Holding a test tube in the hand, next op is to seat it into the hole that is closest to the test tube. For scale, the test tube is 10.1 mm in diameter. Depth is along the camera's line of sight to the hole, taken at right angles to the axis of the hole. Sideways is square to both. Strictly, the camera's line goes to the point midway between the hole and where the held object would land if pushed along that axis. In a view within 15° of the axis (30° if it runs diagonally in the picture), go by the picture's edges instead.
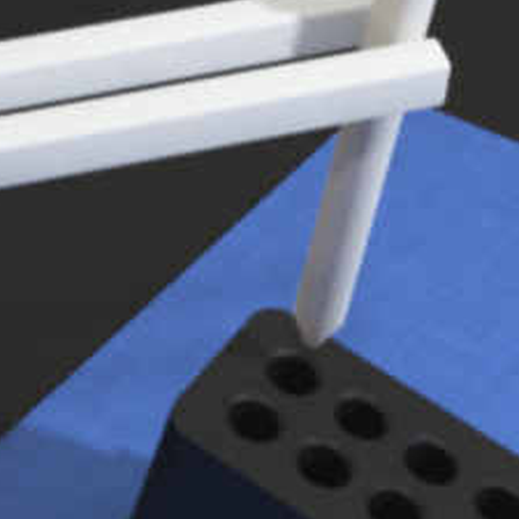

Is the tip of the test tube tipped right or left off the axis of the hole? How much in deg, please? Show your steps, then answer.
Tip at [311, 343]
50 mm back along its center line: [358, 168]
If it were straight, that would be at [386, 166]
The difference has a component of 25.5 px left
At about 5.49 px/mm, that's 25.5 / 5.49 = 4.6 mm
Its tail end leans asin(4.6 / 50) = 5° that way, so its tip points right
Answer: 5 degrees right
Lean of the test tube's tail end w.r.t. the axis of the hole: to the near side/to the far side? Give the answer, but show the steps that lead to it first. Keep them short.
If it were straight, the test tube would be seen about 45° from end-on
It's seen about 42° from end-on
Its tail end leans 45 - 42 = 3° to the near side, so its tip points to the far side
Answer: Near side
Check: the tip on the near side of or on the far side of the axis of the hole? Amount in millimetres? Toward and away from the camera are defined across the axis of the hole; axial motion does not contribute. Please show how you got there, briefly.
Tip at [311, 343], hole at [293, 372]
Gap along the axis ≈ 9.0 mm
Pushed straight in, it lands at [298, 372]
Its miss has a component of 1.9 px to the far side
Scale that way ≈ 3.53 px/mm
Offset = 1.9 / 3.53 = 0.5 mm
Answer: 0.5 mm to the far side
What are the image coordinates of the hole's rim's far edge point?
[301, 355]
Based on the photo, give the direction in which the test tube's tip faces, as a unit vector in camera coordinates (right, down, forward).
[-0.09, 0.72, 0.69]
